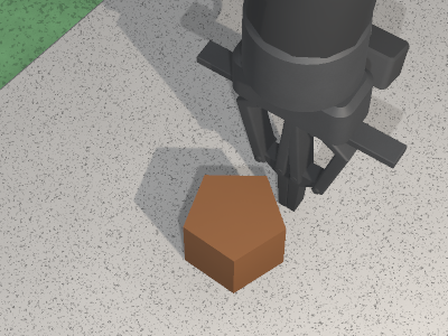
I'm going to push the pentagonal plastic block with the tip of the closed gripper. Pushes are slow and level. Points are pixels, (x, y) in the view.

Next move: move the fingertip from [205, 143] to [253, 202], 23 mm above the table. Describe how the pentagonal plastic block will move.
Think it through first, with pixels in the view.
In the view, it goes mostly down.
The center of mass is at [234, 230].
The push's line passes right of the center of mass.
Pushing down, right of the center of mass, turns it clockwise.
Answer: It slides, and turns clockwise by about 25° (seen from above).
